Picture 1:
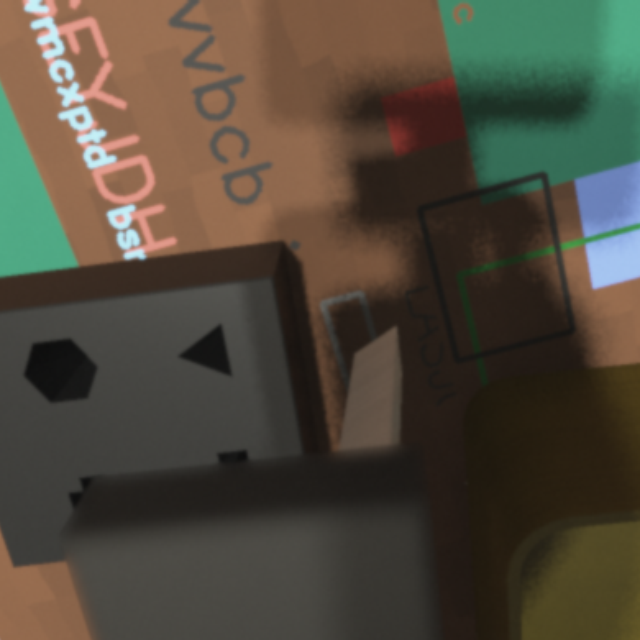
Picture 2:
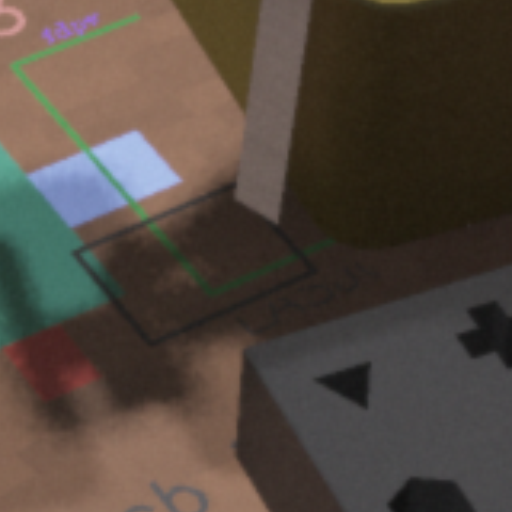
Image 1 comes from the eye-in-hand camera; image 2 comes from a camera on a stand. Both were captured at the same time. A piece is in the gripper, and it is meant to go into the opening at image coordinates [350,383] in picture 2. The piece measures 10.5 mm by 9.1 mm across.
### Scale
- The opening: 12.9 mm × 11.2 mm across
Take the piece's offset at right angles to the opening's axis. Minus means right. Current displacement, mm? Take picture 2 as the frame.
19.9 mm
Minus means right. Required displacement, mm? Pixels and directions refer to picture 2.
-19.9 mm
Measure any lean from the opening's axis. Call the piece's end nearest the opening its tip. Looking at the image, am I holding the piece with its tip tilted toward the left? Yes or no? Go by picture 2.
Yes
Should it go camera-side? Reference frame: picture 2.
Yes.
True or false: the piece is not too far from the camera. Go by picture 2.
False
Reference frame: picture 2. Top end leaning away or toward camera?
toward
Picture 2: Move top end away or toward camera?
away
